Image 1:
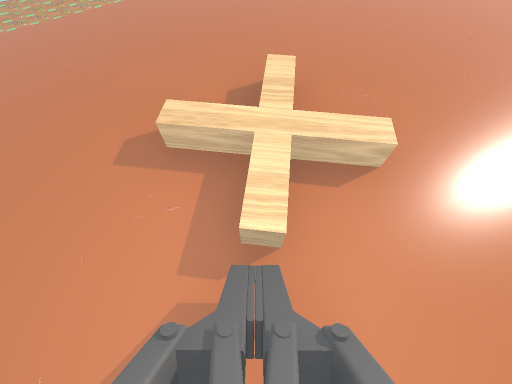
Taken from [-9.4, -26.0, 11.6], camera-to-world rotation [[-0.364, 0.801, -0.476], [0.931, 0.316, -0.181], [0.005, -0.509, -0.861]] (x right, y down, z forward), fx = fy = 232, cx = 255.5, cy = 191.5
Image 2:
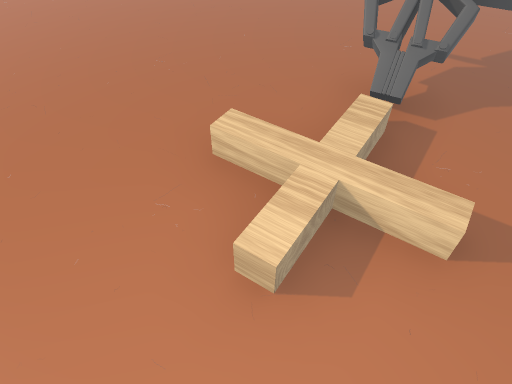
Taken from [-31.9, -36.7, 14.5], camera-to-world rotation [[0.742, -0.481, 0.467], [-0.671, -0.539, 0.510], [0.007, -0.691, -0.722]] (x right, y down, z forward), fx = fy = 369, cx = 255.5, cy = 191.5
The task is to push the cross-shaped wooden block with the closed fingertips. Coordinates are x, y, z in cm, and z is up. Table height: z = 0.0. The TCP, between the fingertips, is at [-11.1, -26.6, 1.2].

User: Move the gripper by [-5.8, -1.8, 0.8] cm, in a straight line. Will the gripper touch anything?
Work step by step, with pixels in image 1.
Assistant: Path of the gripper's tip: [255, 280] to [264, 157]
Height above the table: 1.2 cm to 1.9 cm
After 1.3 cm, a finger hits the cross-shaped wooden block at [279, 233].
Answer: Yes
